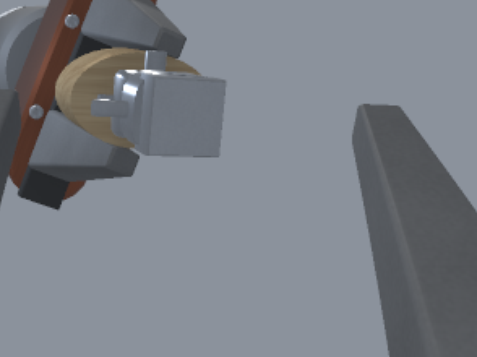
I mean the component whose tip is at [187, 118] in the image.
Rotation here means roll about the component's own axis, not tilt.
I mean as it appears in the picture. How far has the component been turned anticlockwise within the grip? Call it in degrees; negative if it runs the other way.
18
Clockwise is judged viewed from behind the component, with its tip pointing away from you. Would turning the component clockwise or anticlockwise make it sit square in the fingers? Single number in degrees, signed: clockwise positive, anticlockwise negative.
-18
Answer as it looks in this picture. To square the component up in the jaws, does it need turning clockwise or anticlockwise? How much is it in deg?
Clockwise, 18°
